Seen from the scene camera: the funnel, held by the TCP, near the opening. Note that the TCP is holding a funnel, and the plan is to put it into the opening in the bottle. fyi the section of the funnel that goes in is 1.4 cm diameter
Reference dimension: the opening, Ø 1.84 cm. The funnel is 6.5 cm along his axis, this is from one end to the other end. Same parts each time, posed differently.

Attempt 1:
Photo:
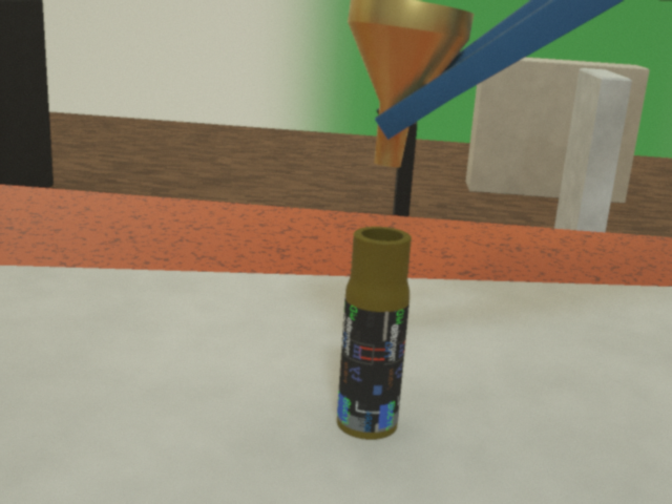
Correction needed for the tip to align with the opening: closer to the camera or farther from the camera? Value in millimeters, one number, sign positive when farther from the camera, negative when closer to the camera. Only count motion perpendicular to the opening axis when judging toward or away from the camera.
-3.4
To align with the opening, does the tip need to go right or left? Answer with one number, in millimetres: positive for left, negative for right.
-0.5
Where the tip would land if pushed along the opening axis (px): x=381, y=232

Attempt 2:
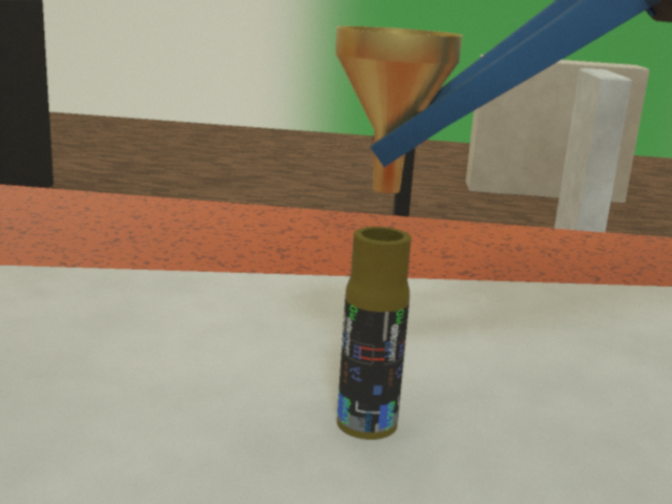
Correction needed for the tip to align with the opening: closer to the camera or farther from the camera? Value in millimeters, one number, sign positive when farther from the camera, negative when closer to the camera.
0.0
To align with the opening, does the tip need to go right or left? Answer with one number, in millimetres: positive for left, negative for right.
0.0
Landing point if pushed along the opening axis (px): x=382, y=234

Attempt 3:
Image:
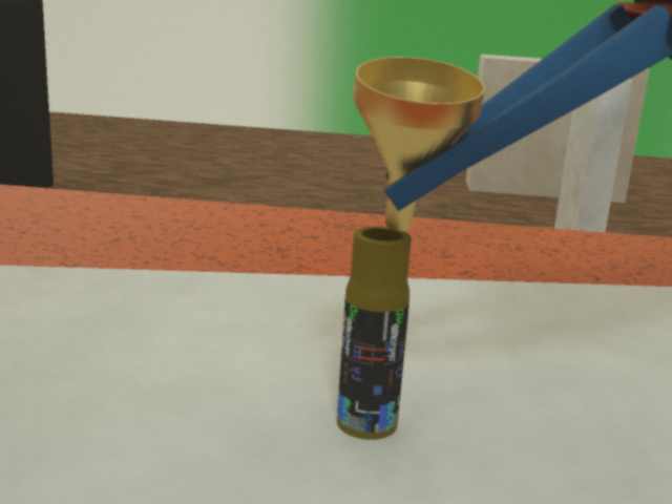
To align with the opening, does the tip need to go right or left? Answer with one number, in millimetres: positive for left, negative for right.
6.2
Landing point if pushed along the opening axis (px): x=396, y=235

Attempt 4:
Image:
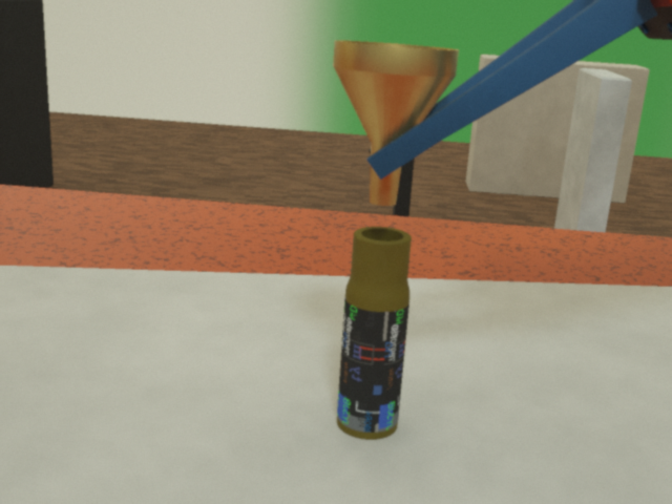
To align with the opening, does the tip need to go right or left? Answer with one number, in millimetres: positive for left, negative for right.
-1.1
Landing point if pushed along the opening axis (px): x=379, y=234

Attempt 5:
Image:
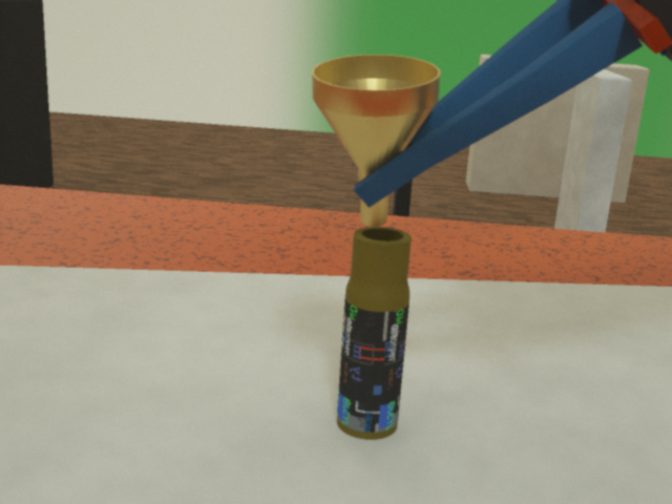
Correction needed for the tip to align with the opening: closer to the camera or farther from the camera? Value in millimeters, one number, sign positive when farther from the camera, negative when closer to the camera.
-0.4
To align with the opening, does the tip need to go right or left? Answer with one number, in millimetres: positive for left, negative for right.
-4.2
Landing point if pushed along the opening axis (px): x=372, y=233

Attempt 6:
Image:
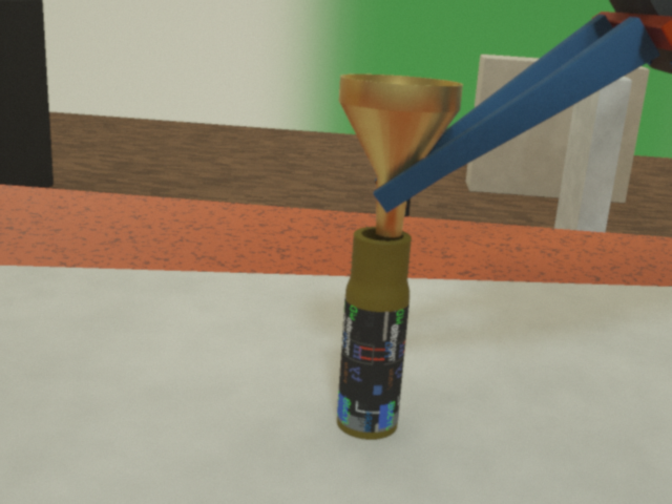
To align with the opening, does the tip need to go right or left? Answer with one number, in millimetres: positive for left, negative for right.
2.6
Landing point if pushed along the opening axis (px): x=388, y=235
